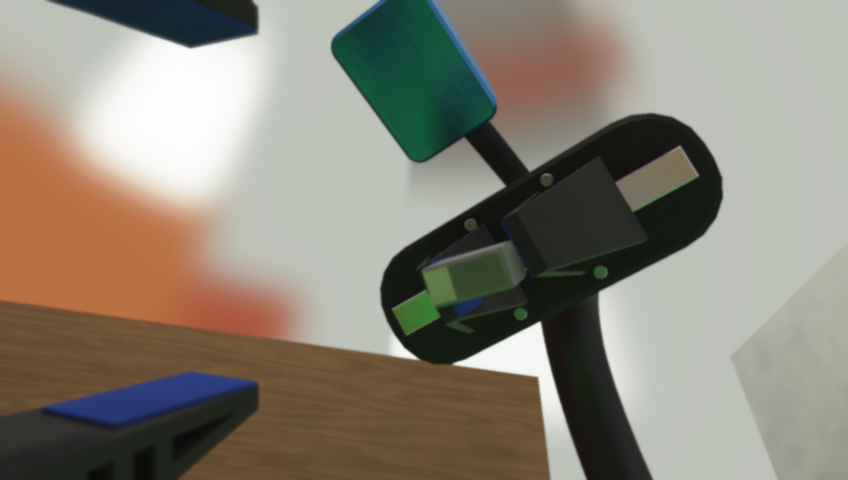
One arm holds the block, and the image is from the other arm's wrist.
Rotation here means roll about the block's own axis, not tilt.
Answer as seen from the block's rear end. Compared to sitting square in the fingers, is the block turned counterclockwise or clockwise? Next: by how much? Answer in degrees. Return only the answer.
counterclockwise, 13.2°
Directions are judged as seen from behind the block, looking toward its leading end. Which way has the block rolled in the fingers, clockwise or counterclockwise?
counterclockwise
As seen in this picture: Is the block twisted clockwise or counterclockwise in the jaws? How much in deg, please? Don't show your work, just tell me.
clockwise, 13.2°
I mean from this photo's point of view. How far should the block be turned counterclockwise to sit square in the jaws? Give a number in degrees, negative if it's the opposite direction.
13.2
